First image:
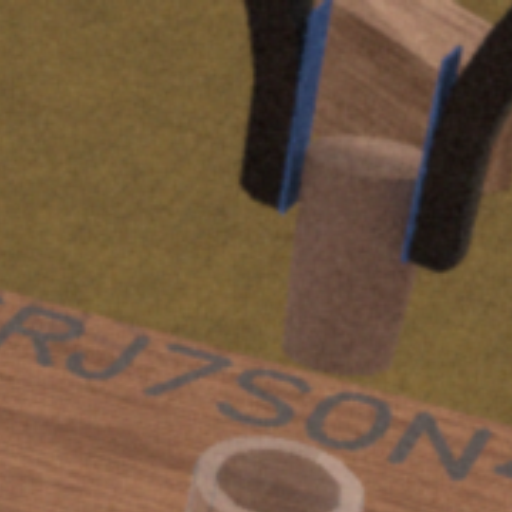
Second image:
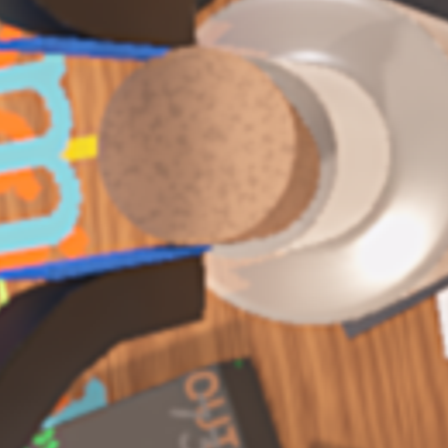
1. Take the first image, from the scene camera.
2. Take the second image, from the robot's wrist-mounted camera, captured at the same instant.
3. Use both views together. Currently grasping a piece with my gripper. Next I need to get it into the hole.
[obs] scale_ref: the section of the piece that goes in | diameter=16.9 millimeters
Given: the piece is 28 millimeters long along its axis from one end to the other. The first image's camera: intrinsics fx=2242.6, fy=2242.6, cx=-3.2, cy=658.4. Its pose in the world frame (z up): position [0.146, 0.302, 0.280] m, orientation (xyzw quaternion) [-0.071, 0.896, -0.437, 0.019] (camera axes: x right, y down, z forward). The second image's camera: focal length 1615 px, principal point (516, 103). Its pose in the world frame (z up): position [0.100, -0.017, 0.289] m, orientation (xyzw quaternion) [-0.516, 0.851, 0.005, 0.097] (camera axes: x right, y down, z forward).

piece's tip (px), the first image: (337, 353)
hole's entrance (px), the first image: (279, 484)
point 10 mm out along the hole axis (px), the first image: (293, 424)
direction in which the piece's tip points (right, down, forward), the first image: [-0.10, 0.86, 0.50]
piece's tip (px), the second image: (250, 169)
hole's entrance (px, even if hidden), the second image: (238, 157)
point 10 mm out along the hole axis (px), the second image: (212, 158)
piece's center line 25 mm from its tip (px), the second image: (202, 148)
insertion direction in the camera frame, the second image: [0.13, 0.02, 0.99]
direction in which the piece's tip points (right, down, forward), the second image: [0.01, 0.12, 0.99]
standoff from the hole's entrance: 18.7 mm
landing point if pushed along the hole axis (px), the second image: (296, 165)
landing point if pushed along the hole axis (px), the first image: (309, 467)
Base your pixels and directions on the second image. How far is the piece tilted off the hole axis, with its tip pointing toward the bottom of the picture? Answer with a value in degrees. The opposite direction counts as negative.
5
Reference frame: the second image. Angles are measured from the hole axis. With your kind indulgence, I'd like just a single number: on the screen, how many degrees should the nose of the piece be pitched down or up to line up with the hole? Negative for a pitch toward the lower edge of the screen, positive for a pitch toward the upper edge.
+5°
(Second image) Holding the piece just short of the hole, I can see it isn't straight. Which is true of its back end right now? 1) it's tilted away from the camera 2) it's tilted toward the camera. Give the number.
2
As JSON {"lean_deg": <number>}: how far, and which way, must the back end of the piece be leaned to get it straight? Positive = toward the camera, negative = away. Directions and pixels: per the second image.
{"lean_deg": -7}
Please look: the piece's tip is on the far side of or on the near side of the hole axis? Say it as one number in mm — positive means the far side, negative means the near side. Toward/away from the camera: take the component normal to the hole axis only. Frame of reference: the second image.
-7.0
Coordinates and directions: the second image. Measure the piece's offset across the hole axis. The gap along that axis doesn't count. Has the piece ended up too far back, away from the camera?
No
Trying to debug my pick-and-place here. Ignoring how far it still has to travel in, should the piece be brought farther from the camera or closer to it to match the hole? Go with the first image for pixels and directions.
Closer
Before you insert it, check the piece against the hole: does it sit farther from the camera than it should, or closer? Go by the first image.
Farther
